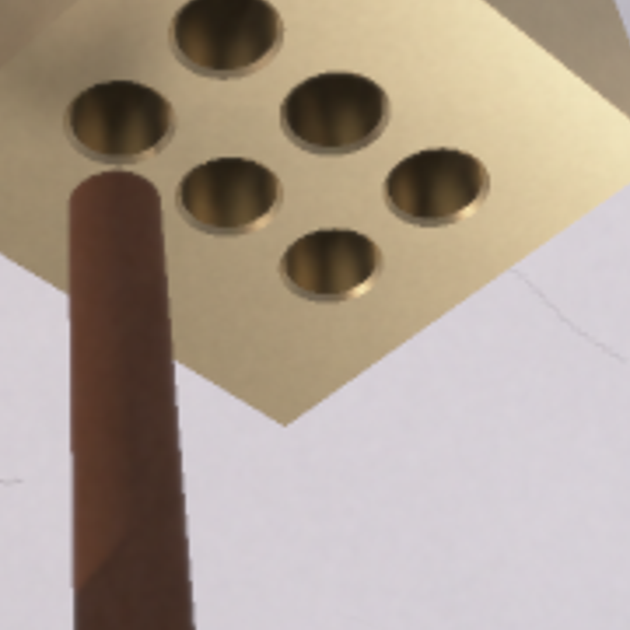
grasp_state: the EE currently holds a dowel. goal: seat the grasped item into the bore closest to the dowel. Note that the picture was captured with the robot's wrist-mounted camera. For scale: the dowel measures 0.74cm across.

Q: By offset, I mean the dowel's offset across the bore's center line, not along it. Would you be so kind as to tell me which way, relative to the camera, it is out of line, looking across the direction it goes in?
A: Away from the camera

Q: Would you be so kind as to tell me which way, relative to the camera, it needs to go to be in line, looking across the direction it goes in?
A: Toward the camera

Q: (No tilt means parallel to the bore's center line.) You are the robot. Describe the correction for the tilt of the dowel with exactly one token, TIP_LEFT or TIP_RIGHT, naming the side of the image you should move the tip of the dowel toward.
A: TIP_RIGHT

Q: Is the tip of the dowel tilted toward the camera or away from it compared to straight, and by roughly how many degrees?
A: Away from the camera, 2°
